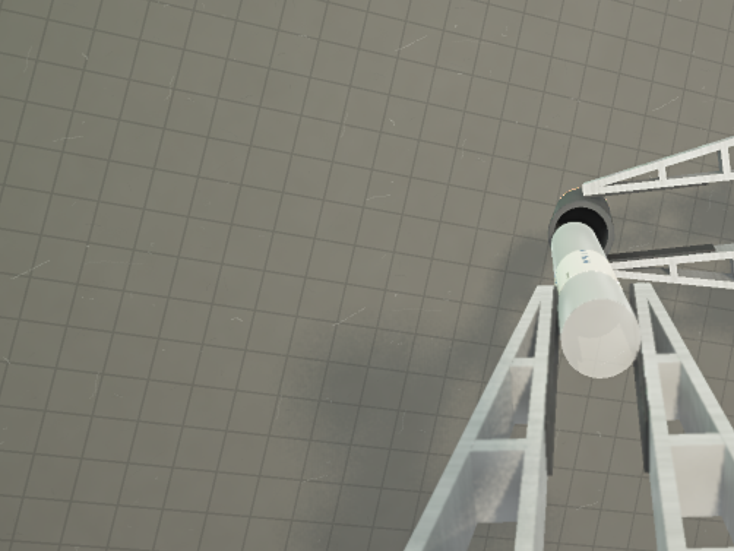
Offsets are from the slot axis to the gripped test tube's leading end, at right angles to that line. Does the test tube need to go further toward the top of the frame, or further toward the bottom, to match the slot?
Further toward the top
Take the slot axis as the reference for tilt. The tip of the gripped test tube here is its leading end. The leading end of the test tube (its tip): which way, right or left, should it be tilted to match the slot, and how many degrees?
Right, 4°
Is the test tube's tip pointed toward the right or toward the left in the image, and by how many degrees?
Toward the left, 4°
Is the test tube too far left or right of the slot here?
left
